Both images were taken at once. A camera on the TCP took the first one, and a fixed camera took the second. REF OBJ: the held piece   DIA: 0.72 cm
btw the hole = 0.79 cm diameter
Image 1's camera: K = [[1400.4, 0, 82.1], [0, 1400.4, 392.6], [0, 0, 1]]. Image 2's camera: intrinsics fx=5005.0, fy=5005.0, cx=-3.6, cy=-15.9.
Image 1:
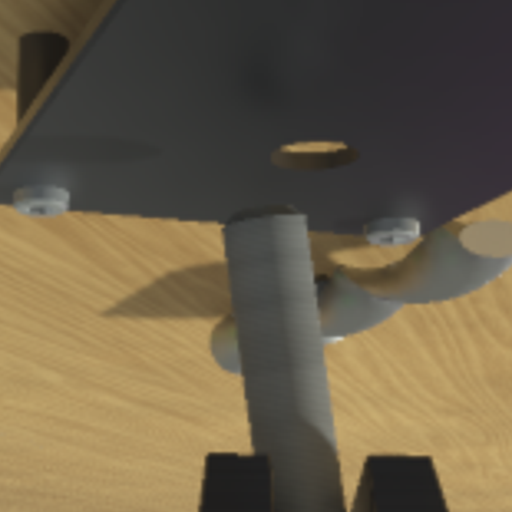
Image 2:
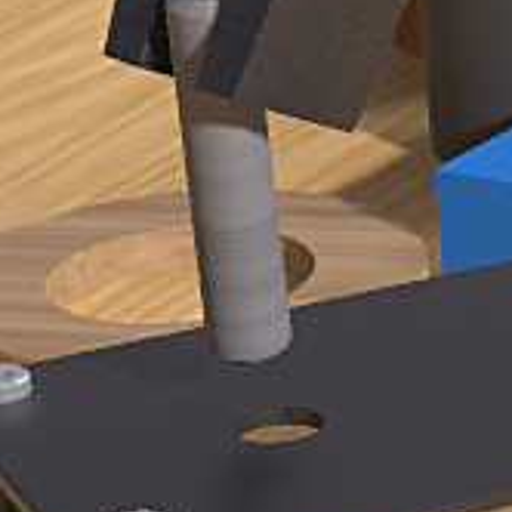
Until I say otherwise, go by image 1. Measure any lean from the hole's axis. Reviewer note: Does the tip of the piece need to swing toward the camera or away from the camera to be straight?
The tip needs to swing 8° away from the camera.
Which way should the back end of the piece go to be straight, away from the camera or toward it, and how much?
Toward the camera, 8 degrees.
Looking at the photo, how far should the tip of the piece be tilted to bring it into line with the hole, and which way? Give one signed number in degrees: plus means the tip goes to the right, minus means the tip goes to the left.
7°
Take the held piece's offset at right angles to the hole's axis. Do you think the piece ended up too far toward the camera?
Yes
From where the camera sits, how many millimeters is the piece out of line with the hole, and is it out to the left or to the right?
5 mm, to the left
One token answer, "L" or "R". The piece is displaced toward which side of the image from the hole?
L
